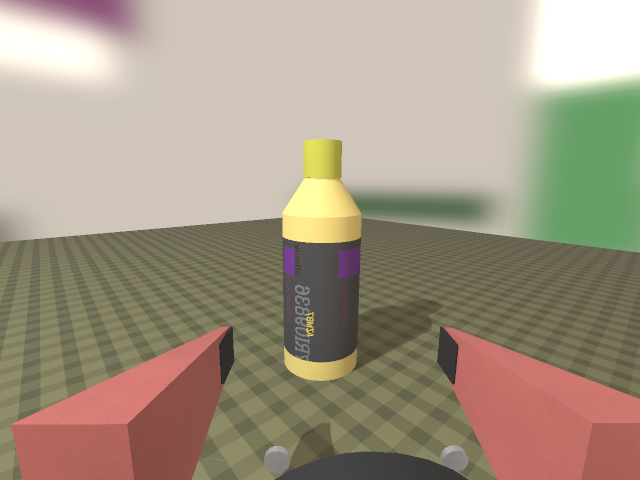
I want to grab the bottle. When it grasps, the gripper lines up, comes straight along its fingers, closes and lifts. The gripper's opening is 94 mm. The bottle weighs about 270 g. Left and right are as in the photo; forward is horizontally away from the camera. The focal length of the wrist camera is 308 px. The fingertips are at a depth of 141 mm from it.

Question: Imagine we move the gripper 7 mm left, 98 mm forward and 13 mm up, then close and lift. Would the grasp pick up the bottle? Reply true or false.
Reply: true

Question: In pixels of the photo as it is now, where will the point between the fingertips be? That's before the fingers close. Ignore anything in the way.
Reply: (321, 261)

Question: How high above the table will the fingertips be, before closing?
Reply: 83 mm

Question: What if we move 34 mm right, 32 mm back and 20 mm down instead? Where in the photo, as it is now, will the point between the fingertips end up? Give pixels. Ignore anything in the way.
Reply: (430, 439)

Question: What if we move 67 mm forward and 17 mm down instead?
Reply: (330, 316)
